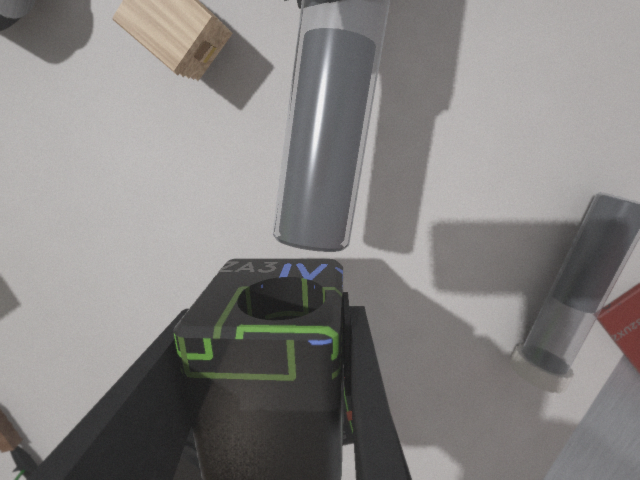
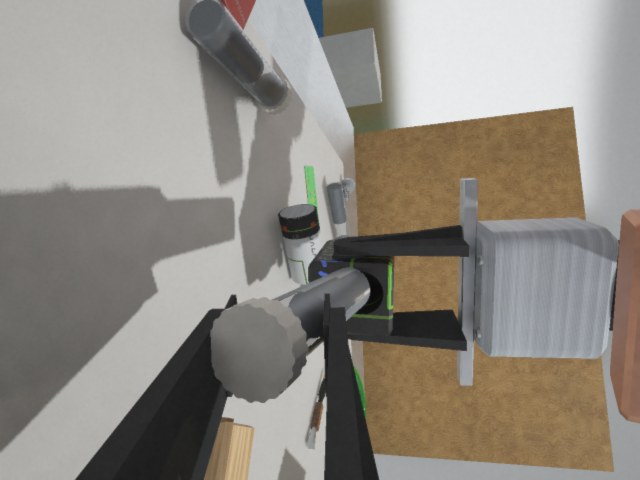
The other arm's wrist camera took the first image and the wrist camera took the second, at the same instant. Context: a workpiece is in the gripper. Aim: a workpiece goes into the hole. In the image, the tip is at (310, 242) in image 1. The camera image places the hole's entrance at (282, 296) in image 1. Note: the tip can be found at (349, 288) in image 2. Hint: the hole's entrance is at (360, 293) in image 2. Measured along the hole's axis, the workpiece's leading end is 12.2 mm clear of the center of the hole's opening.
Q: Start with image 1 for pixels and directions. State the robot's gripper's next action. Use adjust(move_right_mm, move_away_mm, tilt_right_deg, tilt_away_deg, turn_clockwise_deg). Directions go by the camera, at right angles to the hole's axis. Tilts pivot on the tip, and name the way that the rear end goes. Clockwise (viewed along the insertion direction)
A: adjust(-7.2, -2.2, -11, -8, 0)
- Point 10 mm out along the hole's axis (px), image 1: (279, 256)
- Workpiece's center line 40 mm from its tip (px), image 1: (337, 58)
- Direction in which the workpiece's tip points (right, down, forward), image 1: [-0.15, 0.97, 0.19]
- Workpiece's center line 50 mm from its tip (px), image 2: (300, 320)
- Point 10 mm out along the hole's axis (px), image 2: (358, 302)
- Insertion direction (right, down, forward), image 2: [0.19, -0.23, 0.95]
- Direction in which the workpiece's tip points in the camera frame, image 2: [0.35, -0.06, 0.93]
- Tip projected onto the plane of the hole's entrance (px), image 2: (352, 278)
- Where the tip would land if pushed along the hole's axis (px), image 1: (312, 289)
